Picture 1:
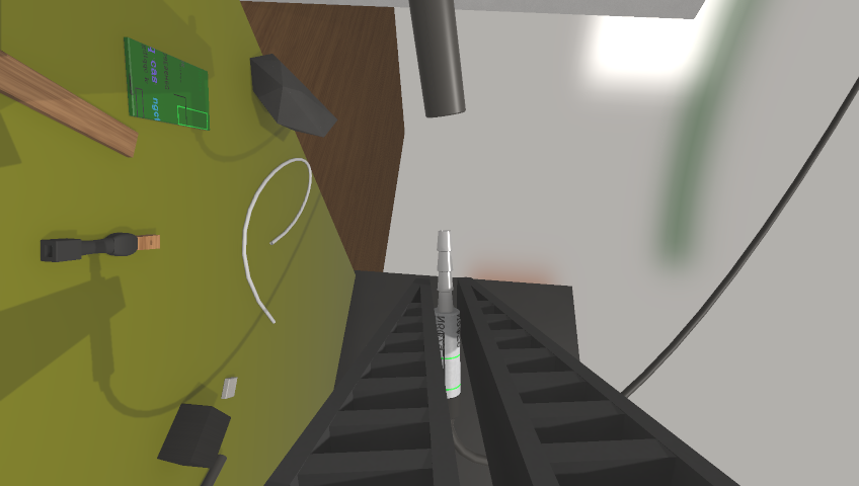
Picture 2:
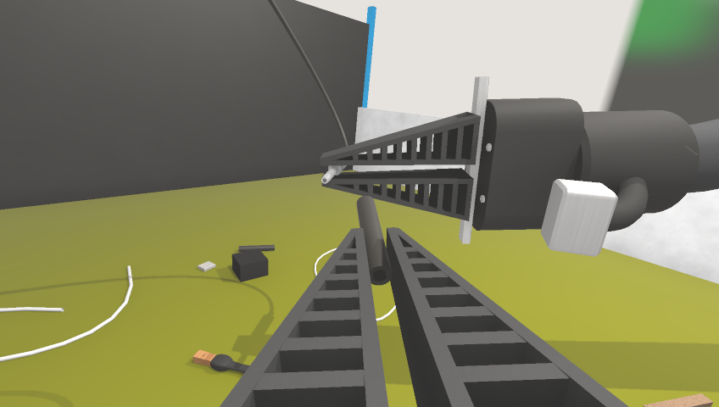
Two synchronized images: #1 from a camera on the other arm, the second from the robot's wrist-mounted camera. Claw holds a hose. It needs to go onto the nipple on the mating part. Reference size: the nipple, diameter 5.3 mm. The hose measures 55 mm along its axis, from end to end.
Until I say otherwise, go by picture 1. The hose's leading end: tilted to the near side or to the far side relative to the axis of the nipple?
far side
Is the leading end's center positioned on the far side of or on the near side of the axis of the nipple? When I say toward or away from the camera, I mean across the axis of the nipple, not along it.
near side
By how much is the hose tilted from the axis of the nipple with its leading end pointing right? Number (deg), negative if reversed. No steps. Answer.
7
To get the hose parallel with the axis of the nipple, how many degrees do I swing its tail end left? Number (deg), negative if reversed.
-7
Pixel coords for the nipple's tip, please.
(444, 230)
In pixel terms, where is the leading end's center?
(445, 114)
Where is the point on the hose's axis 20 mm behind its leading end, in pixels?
(433, 18)
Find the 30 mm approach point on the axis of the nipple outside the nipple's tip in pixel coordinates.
(443, 135)
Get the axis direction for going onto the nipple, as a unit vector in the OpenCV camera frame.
[0.02, 0.99, 0.13]
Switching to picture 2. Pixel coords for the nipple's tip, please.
(324, 180)
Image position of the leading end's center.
(365, 203)
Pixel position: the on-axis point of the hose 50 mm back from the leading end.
(378, 267)
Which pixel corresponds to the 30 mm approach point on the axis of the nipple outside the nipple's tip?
(309, 197)
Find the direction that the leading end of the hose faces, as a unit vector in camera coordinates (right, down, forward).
[-0.08, -0.50, 0.86]
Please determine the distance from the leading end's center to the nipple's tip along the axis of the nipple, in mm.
30 mm
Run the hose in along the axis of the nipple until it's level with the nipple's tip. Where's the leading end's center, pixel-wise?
(373, 185)
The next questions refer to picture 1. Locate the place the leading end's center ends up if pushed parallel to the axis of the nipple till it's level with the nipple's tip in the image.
(447, 242)
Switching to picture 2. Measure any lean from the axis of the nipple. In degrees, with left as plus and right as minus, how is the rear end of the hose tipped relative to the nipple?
-14°
